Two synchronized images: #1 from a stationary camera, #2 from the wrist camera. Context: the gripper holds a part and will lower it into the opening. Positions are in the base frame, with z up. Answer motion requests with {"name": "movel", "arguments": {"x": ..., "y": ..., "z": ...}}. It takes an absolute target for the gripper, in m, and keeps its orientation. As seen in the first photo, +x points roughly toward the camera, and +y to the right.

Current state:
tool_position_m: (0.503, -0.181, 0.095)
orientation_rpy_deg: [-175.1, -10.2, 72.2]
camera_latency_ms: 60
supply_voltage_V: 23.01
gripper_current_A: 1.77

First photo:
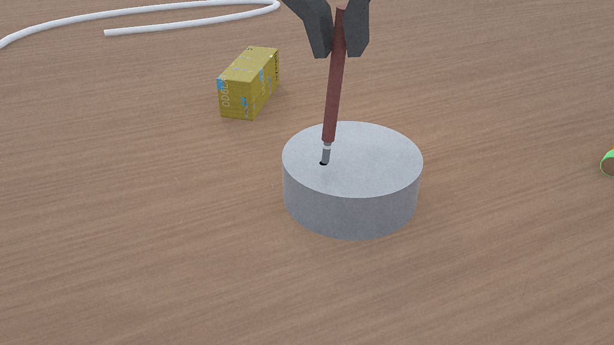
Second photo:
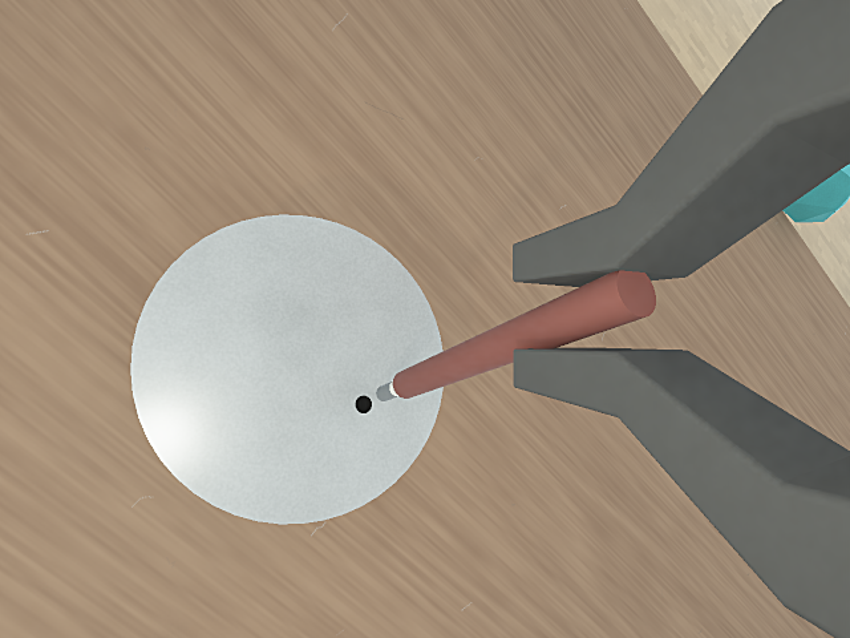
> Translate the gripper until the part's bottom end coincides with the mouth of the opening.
{"name": "movel", "arguments": {"x": 0.498, "y": -0.182, "z": 0.091}}
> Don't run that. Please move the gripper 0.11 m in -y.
{"name": "movel", "arguments": {"x": 0.503, "y": -0.291, "z": 0.095}}
